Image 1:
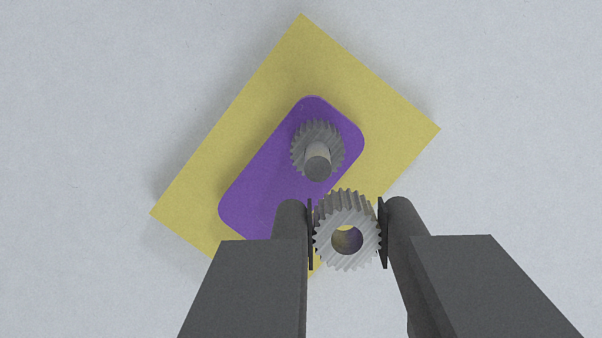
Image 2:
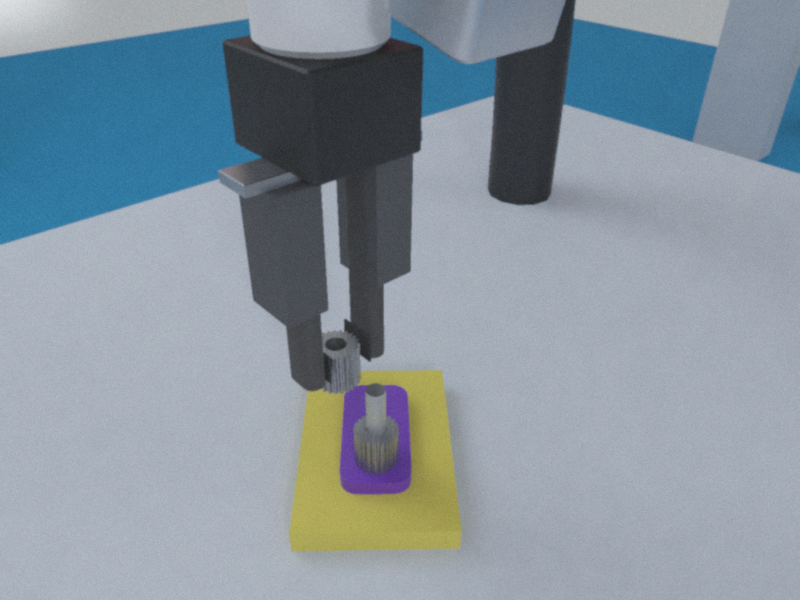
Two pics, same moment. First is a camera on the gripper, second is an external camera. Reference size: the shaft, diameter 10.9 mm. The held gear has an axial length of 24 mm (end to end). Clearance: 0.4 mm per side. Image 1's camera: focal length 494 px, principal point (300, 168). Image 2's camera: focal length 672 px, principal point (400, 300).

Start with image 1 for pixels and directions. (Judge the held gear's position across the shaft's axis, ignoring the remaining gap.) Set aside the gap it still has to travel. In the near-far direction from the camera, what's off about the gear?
It's too far from the camera.
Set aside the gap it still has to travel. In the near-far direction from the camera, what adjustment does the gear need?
Move it nearer the camera.
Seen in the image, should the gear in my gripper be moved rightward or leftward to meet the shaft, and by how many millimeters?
Leftward, 8.0 mm
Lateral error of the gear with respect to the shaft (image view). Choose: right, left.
Right
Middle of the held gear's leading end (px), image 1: (343, 217)
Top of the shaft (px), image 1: (317, 169)
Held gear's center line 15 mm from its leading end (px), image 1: (345, 231)
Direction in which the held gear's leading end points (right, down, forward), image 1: [0.03, -0.25, 0.97]
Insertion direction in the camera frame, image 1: [0.03, -0.25, 0.97]
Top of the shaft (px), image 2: (375, 389)
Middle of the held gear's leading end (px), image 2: (337, 378)
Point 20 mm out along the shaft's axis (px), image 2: (375, 360)
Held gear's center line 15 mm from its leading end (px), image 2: (336, 357)
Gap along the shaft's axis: 0.2 mm
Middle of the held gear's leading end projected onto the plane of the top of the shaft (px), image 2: (337, 379)
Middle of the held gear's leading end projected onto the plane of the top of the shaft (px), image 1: (343, 216)
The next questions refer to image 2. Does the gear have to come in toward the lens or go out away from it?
in
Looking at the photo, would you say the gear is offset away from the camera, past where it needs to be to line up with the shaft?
Yes
